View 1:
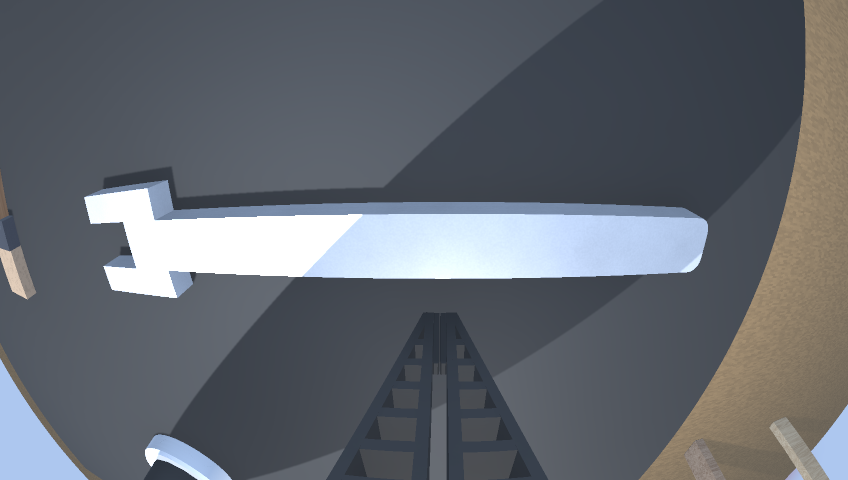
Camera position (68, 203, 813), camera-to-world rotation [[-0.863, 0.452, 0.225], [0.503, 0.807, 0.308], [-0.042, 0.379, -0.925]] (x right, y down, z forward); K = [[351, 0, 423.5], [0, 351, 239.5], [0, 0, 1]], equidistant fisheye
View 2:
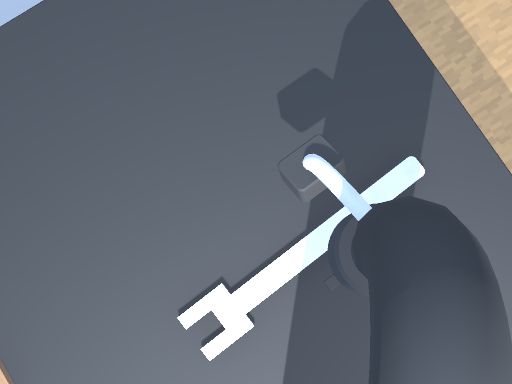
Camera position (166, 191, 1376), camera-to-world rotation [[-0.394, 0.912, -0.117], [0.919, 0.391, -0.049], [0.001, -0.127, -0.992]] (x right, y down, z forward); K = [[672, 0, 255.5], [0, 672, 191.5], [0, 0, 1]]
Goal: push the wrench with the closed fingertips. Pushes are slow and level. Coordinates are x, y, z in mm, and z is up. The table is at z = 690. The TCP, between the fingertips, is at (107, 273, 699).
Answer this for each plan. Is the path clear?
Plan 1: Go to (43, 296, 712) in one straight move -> Yes
